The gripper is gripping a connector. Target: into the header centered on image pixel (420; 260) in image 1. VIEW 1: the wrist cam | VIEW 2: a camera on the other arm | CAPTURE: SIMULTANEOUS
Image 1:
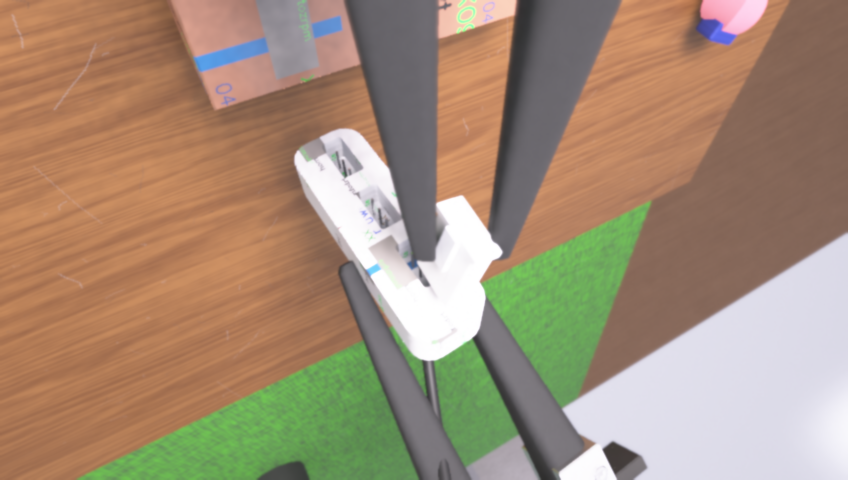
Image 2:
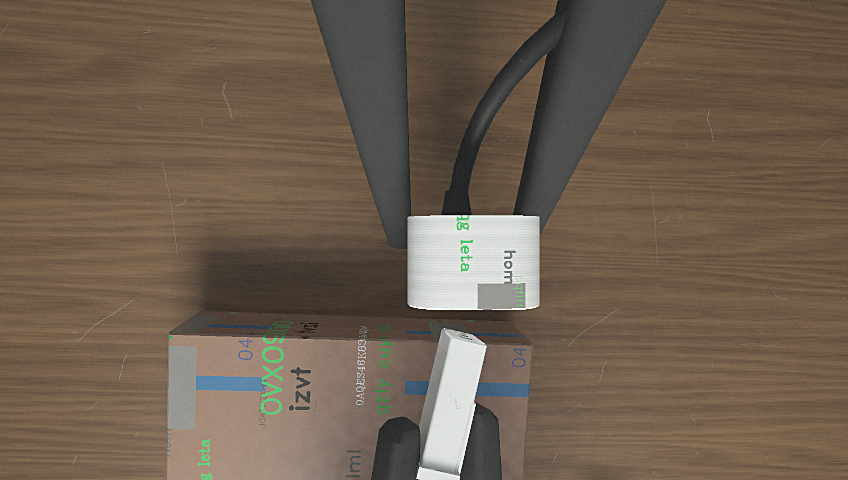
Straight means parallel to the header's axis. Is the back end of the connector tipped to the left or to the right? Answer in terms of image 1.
right
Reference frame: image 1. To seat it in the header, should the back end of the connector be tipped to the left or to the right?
left
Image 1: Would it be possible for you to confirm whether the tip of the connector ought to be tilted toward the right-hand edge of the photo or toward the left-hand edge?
It ought to be tilted toward the right-hand edge.
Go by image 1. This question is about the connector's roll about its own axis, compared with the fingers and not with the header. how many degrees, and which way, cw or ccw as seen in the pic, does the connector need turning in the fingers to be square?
29° cw
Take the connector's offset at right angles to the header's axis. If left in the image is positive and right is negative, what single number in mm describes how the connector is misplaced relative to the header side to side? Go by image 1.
-6 mm
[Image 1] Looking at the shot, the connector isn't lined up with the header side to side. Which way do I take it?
Left
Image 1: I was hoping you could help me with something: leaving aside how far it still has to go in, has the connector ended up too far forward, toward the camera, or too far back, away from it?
forward
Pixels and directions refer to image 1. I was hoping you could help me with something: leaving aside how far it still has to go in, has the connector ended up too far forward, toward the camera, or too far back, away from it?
forward
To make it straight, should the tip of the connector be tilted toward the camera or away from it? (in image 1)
The tip should be tilted 4° away from the camera.
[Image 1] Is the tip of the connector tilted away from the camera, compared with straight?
No
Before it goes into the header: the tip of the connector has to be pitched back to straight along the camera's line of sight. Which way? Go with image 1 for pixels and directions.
Away from the lens
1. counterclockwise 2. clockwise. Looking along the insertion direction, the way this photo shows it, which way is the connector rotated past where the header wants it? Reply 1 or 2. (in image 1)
2
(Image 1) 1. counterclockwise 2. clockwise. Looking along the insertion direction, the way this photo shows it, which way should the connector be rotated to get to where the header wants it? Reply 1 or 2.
1
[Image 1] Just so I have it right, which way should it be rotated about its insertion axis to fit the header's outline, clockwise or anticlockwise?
Anticlockwise
